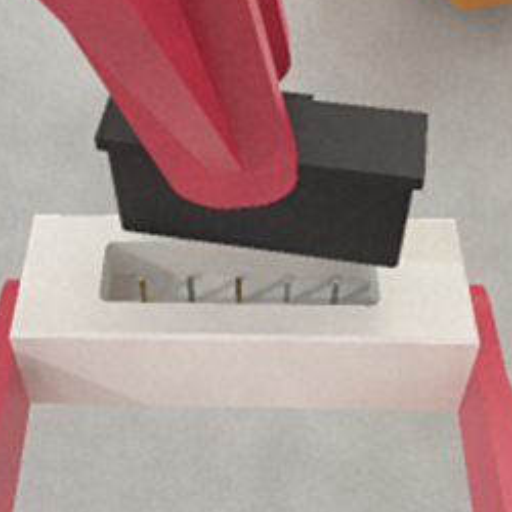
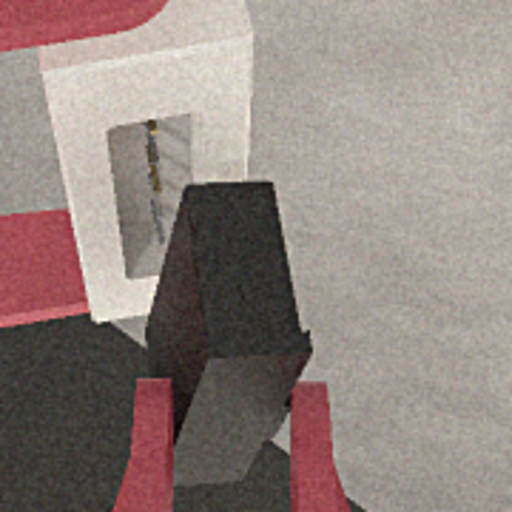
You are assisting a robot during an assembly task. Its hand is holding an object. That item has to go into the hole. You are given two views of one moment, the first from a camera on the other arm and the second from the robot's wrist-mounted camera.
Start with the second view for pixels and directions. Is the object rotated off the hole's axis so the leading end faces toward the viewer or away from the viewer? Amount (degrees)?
1° away

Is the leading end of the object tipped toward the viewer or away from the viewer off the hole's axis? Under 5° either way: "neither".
neither

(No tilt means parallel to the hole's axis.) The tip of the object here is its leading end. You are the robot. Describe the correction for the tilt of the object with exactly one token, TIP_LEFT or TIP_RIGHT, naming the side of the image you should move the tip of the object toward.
TIP_LEFT

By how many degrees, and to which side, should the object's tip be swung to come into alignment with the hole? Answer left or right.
4 degrees, left

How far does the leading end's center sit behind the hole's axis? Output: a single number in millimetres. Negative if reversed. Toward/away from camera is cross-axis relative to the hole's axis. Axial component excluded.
2.9

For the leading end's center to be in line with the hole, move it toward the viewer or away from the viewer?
toward

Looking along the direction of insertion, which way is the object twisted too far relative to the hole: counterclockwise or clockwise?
clockwise

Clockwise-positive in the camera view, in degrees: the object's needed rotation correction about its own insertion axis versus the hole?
-9°

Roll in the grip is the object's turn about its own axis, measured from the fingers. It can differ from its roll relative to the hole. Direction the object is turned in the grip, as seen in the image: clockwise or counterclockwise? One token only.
clockwise

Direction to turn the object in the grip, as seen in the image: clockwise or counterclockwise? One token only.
counterclockwise
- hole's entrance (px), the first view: (238, 272)
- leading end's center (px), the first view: (261, 221)
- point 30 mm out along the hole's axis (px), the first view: (238, 93)
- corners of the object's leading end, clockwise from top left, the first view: (136, 176), (402, 211), (398, 270), (119, 232)
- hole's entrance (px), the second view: (161, 204)
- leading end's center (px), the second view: (202, 262)
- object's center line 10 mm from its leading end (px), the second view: (216, 353)
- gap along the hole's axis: 6.0 mm
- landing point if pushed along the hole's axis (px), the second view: (191, 211)
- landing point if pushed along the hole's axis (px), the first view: (260, 251)
